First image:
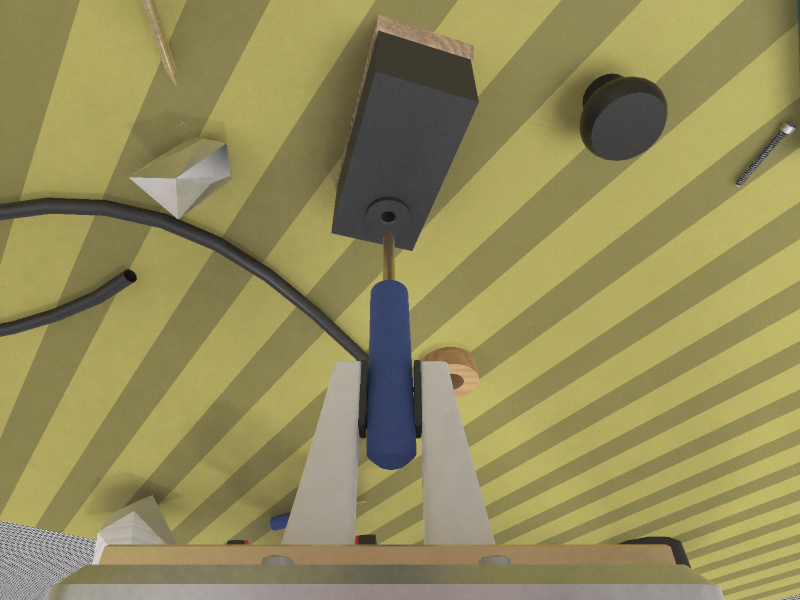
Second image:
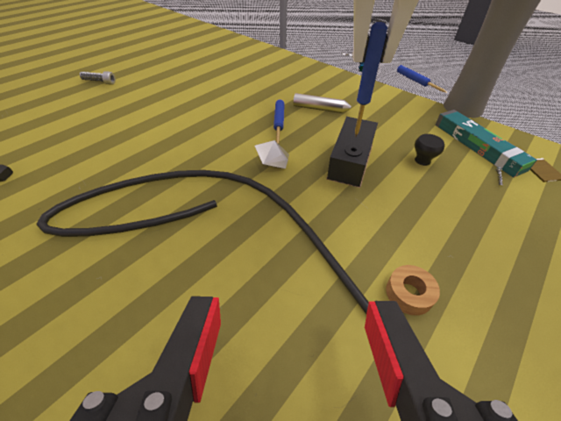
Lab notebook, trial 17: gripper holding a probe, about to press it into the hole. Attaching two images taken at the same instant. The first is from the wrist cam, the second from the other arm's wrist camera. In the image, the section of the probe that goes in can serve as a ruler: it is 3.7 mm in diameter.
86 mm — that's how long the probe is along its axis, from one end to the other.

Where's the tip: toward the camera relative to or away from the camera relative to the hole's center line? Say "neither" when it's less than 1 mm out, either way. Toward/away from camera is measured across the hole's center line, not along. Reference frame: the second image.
Away
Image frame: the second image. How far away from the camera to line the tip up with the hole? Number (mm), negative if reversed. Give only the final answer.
-4
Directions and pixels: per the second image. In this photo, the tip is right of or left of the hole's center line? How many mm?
Left, 1 mm
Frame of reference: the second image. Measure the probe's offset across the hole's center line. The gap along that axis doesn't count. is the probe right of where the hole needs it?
no
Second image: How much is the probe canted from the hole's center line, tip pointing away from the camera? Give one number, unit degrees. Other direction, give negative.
-7
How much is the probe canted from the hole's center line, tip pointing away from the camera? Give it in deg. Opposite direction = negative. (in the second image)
-7
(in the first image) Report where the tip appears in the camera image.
x=388, y=229
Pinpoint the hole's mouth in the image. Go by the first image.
x=388, y=217
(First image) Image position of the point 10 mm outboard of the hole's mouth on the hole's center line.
x=387, y=237
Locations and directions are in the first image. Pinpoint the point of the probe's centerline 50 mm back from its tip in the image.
x=389, y=338
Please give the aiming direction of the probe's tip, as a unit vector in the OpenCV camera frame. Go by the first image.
[-0.02, -0.68, 0.74]
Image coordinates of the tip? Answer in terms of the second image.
x=355, y=136
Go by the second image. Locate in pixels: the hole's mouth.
x=353, y=149
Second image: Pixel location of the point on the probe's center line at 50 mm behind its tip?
x=368, y=78
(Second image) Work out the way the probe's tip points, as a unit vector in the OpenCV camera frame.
[-0.02, 0.70, 0.72]
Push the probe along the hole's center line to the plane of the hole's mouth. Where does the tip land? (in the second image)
x=353, y=146
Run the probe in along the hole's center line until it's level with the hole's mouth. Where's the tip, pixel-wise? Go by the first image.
x=388, y=209
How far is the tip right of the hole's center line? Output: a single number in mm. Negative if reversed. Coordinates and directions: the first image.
0
